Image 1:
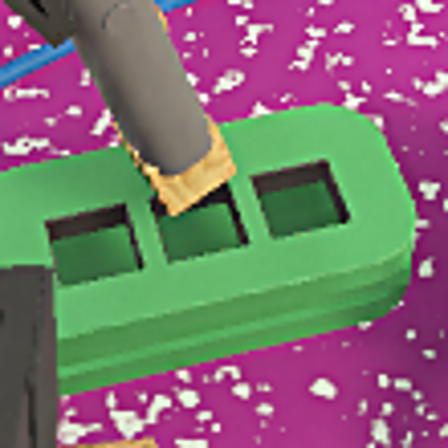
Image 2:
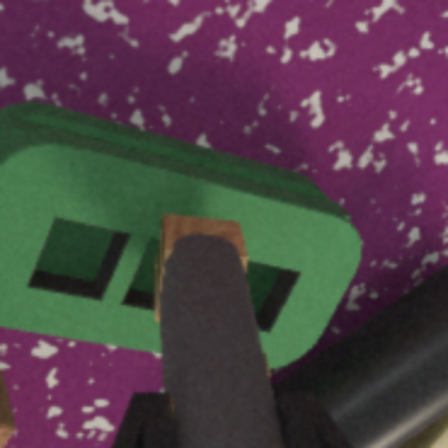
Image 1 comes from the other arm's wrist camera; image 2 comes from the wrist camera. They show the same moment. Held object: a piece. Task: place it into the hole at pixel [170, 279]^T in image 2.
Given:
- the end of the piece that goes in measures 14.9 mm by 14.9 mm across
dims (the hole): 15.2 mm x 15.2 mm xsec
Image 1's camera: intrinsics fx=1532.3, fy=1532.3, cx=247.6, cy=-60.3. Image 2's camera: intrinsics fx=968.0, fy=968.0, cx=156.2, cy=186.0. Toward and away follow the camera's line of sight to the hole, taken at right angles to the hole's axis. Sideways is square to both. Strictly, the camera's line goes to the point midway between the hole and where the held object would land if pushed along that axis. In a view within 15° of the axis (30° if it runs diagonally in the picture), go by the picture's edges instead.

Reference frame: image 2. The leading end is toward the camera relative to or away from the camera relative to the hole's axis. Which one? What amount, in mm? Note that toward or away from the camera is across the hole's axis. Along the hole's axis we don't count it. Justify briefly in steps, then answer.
Image 2: leading end at [195, 250], hole at [170, 279]
Image 1: leading end at [186, 171], hole at [198, 220]
Let g be the gap along the axis, d the offset away from image 2's camera, and s the offset to the right in image 2
s ≈ 7.1 mm
In image 2 it looks -2.7 mm out along the axis: 0.62 g + 0.78 d - 0.02 s = -2.7
In image 1 it looks 9.5 mm out along the axis: 0.61 g - 0.37 d + 0.7 s = 9.5
Solving: g = 3.7 mm, d = -6.2 mm
So: 6.2 mm toward
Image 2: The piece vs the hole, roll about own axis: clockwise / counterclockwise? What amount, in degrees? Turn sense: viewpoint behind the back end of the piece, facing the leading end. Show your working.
Across its leading end, its midline runs from [159, 246] to [231, 253]
Matched to the hole, that would run from [162, 238] to [228, 262]
So it's rolled about 15° counterclockwise
So: 15° counterclockwise
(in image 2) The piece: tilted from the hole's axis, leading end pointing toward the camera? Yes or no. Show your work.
If it were straight, the piece would be seen about 38° from end-on
It's seen about 27° from end-on
Its back end leans 38 - 27 = 11° toward the camera, so its leading end points away from the camera
So: No
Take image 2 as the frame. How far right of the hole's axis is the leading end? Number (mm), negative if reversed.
7.1
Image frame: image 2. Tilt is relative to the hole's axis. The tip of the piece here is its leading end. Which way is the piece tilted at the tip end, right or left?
Right
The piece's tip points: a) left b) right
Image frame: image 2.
b
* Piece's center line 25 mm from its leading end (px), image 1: [148, 94]
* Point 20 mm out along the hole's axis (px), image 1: [197, 152]
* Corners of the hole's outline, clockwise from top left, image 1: [150, 198], [226, 181], [248, 243], [169, 261]
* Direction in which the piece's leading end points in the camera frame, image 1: [0.25, 0.66, 0.71]
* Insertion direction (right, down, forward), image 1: [-0.01, 0.74, 0.67]
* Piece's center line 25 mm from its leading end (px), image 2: [204, 316]
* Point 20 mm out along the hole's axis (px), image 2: [202, 338]
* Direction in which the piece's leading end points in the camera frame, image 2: [-0.03, -0.40, 0.92]
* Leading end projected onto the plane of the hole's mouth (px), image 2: [189, 240]
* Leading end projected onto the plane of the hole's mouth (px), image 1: [187, 182]
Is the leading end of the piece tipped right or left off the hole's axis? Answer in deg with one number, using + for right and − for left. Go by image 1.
15
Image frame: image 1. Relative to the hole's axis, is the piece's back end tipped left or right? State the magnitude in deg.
15° left
